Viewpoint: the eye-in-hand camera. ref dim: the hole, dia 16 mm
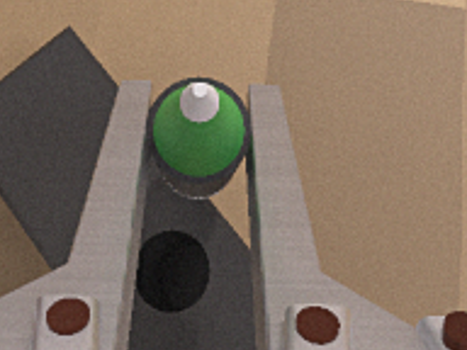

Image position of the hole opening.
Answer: (171, 270)
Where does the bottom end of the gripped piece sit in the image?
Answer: (197, 160)
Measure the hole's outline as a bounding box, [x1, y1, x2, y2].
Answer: [133, 230, 209, 312]
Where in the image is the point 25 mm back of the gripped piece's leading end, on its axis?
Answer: (198, 147)
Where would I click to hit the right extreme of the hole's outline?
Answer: (209, 270)
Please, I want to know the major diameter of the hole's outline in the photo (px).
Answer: 83
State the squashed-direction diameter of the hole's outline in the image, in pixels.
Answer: 76
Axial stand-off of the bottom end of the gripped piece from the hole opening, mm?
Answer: Hard to tell from nearly end-on: about 0 to 16 mm. A look from the side would settle it.
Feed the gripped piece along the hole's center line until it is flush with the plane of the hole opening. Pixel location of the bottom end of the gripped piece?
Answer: (202, 167)
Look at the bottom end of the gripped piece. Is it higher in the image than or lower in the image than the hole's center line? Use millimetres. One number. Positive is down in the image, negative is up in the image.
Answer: -20.7
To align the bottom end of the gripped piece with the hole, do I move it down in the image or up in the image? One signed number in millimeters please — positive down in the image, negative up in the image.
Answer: +20.7
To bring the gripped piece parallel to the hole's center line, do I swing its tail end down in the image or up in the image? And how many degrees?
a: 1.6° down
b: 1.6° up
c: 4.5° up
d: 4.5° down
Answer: c
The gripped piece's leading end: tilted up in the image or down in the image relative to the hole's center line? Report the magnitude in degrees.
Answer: 4.5° up
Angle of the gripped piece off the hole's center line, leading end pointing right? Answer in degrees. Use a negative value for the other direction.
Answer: -6.3
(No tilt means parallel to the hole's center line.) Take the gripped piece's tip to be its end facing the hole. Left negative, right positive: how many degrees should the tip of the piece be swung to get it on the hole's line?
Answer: 6.3°
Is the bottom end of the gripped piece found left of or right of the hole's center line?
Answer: Right
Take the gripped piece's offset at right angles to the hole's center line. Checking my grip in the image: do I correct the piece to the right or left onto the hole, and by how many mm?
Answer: Left, 6.5 mm
